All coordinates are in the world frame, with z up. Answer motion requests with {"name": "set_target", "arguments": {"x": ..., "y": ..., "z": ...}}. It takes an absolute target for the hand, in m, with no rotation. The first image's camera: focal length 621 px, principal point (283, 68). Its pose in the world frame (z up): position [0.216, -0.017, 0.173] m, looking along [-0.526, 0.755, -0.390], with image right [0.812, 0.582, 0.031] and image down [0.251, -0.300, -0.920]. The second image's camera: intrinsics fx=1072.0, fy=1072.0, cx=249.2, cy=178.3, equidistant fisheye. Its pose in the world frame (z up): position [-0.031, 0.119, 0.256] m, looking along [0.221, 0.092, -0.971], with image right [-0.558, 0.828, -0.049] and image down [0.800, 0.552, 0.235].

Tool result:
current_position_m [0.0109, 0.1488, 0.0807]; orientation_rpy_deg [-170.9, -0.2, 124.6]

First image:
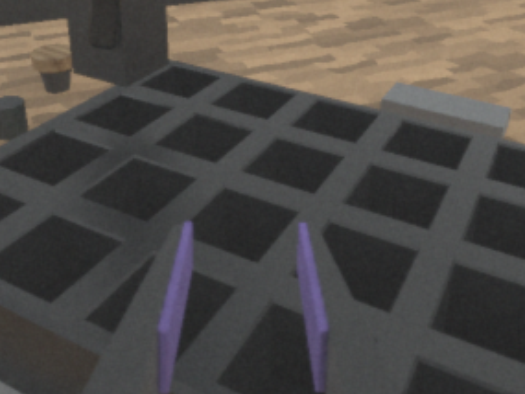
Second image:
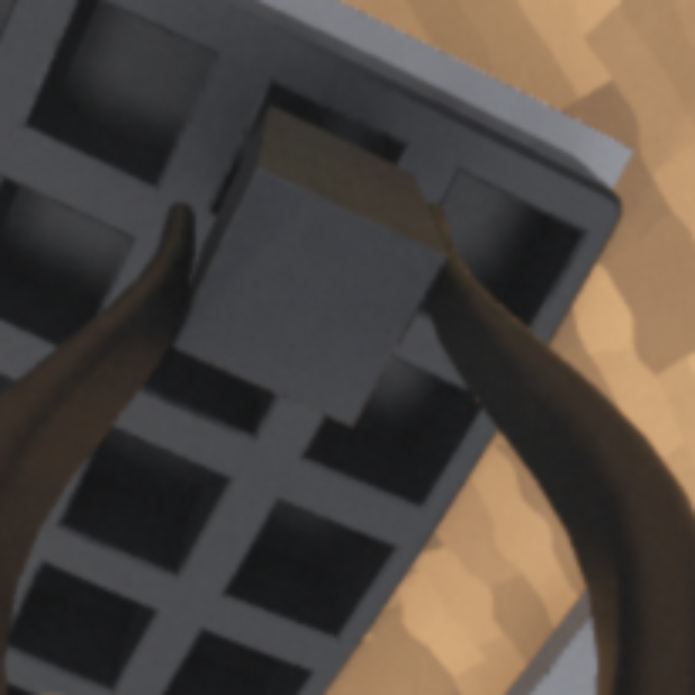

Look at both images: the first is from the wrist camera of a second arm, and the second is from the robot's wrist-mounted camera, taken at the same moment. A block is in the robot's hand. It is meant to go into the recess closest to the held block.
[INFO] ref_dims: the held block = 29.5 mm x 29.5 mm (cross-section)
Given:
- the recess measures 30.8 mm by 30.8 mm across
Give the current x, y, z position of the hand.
[0.0109, 0.1488, 0.0807]
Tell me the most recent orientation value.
[-170.9, -0.2, 124.6]
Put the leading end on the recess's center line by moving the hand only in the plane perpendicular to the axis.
{"name": "set_target", "arguments": {"x": 0.0108, "y": 0.1488, "z": 0.0807}}
